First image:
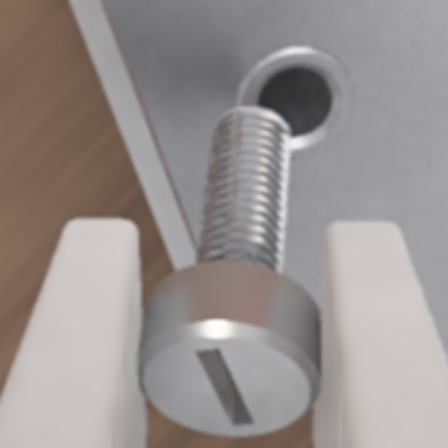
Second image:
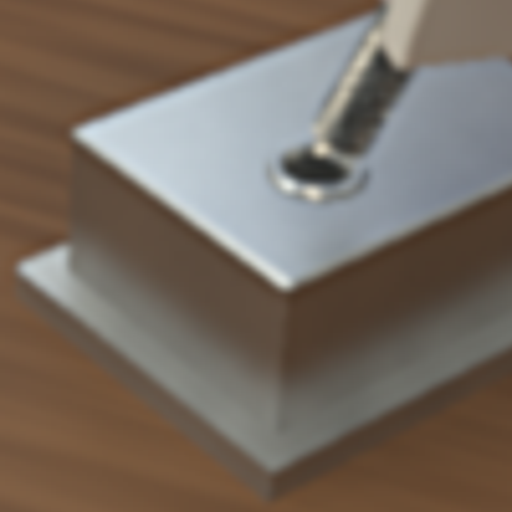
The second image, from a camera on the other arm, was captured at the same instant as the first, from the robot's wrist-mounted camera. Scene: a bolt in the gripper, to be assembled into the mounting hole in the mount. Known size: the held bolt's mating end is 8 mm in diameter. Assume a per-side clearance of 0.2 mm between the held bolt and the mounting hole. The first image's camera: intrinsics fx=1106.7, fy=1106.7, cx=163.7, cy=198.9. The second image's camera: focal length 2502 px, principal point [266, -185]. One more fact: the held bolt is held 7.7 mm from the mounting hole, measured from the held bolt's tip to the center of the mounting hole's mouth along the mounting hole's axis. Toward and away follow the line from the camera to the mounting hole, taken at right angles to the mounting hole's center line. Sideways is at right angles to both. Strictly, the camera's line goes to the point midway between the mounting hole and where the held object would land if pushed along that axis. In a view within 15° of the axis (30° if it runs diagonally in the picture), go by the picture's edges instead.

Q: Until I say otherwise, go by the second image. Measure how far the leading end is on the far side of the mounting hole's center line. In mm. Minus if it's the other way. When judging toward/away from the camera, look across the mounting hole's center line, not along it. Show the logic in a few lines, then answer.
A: The second image: leading end at [339, 139], mounting hole at [317, 165]
The first image: leading end at [251, 134], mounting hole at [296, 106]
Let g be the gap along the axis, d the offset away from the second image's camera, and s the offset to the right in the second image
s ≈ 2.4 mm
In the second image it looks 3.4 mm out along the axis: 0.84 g + 0.54 d = 3.4
In the first image it looks -5.3 mm across the axis (right is positive): 0.57 d - 0.82 s = -5.3
Solving: g = 7.8 mm, d = -5.8 mm
=> -5.8
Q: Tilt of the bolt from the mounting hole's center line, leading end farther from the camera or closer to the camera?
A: farther
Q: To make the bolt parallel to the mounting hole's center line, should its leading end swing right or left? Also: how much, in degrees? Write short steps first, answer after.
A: Leading end at [339, 139]
10 mm back along its center line: [374, 80]
If it were straight, that would be at [345, 70]
The difference has a component of 29.6 px right
At about 8.18 px/mm, that's 29.6 / 8.18 = 3.6 mm
Its tail end leans asin(3.6 / 10) = 21° that way, so its leading end points left
=> right, 21 degrees
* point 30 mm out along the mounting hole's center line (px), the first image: [369, 244]
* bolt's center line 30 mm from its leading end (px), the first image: [227, 376]
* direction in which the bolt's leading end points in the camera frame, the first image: [0.12, -0.70, 0.70]
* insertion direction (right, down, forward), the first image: [-0.10, -0.46, 0.88]
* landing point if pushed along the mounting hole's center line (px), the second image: [334, 191]
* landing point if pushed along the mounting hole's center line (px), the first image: [239, 104]
